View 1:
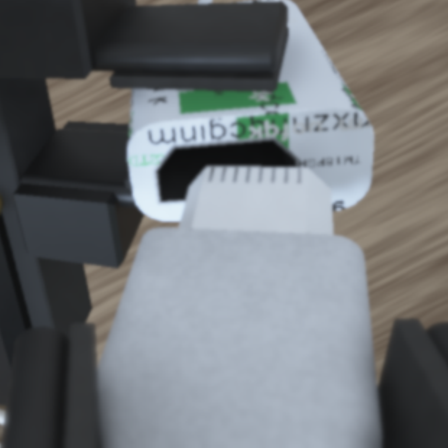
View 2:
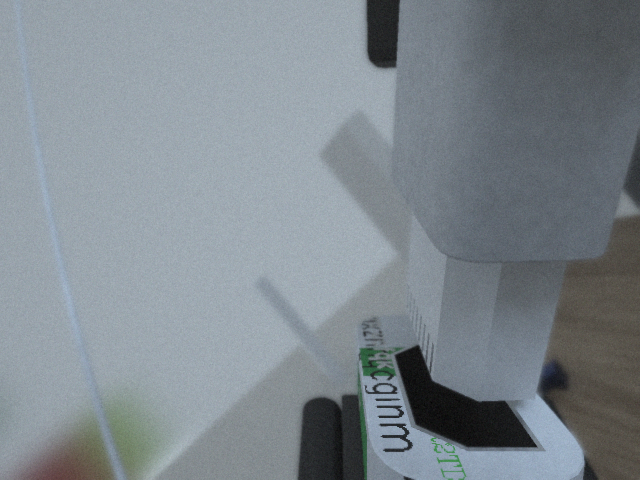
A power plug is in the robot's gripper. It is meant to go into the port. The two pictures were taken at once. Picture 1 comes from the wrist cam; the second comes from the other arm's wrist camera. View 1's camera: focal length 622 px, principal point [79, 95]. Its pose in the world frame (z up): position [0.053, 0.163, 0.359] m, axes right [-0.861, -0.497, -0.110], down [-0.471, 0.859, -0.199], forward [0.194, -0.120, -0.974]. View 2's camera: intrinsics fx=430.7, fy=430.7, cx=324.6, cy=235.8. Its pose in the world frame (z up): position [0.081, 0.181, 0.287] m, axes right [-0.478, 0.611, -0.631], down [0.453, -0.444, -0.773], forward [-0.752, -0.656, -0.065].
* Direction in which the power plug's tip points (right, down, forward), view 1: [0.31, -0.47, 0.82]
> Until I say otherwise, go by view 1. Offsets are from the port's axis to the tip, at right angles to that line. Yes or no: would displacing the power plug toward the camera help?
Yes
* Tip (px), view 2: [455, 339]
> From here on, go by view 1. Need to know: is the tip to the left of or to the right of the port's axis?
Right
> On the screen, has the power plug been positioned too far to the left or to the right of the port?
It has been positioned too far to the right.
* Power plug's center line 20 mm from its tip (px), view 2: [477, 172]
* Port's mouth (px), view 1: [225, 171]
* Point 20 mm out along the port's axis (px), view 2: [455, 201]
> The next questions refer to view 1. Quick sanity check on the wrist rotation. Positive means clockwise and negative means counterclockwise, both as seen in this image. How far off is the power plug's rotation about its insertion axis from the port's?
-3°
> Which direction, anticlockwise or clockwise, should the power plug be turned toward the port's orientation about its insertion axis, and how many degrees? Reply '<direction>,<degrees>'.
clockwise,3
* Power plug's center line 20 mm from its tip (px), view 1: [245, 293]
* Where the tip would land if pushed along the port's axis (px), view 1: [254, 179]
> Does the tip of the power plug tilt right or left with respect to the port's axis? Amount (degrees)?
12° right
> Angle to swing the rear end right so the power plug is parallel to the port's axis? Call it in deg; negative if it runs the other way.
12
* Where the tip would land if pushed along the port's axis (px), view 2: [454, 365]
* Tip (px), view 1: [258, 192]
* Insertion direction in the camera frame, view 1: [0.10, -0.45, 0.88]
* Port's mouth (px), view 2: [448, 384]
